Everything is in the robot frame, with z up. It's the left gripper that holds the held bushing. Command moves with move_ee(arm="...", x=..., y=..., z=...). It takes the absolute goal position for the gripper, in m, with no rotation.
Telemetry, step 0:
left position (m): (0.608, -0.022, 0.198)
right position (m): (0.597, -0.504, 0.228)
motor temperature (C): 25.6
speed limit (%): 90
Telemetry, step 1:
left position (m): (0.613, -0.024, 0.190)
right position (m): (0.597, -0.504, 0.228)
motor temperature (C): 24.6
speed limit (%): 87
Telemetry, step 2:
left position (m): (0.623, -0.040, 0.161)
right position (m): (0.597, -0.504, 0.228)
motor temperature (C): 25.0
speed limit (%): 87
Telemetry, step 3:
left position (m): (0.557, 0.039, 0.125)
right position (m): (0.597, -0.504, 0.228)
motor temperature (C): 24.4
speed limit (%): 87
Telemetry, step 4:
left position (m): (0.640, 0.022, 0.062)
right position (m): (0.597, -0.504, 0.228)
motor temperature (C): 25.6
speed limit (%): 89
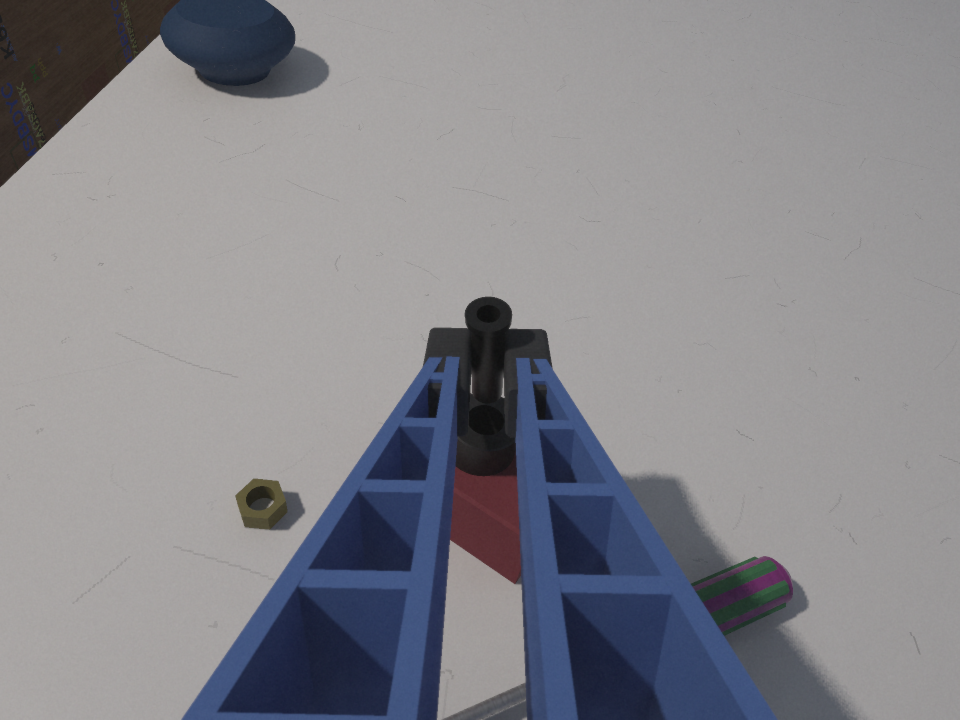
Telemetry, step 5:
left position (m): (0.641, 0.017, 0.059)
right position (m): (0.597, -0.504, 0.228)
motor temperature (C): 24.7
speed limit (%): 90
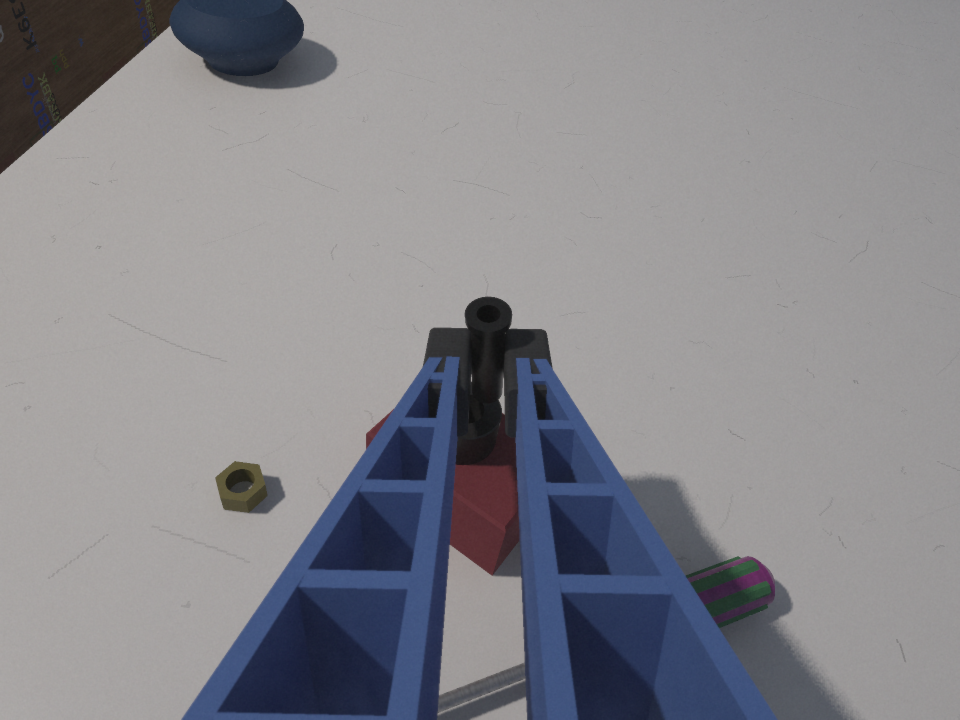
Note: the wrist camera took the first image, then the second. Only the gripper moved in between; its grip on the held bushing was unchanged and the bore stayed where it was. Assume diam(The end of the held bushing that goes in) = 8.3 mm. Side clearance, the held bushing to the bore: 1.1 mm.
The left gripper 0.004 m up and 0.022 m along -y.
move_ee(arm="left", x=0.641, y=-0.005, z=0.063)
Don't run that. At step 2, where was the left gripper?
(0.623, -0.040, 0.161)
